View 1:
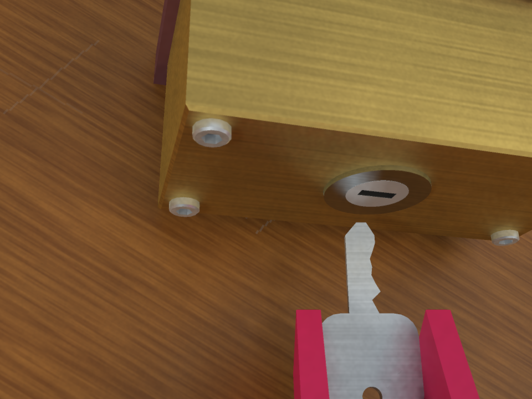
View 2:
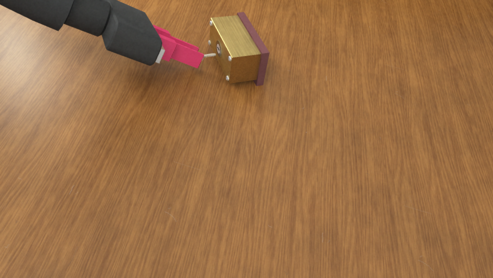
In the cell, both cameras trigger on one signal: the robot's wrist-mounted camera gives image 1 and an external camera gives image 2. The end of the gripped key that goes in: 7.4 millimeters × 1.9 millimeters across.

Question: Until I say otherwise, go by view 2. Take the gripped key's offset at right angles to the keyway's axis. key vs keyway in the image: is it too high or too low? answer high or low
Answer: low
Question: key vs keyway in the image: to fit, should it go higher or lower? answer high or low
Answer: high
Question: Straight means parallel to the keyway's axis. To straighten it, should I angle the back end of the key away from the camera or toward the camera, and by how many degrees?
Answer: Toward the camera, 2 degrees
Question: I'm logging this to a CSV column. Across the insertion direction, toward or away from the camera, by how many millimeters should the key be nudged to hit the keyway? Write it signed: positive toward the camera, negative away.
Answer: 5.8
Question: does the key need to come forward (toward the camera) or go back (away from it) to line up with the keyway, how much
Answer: forward, 5.8 mm
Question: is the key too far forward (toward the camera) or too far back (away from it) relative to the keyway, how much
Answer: too far back, 5.8 mm
